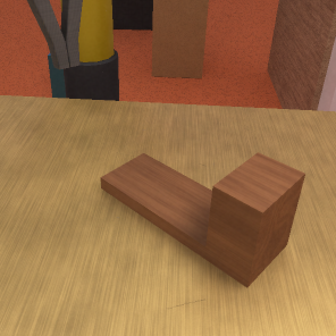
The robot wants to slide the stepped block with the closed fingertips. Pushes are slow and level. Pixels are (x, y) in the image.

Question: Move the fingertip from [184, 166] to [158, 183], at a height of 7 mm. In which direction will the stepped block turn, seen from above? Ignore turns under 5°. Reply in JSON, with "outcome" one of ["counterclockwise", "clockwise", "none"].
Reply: {"outcome": "counterclockwise"}
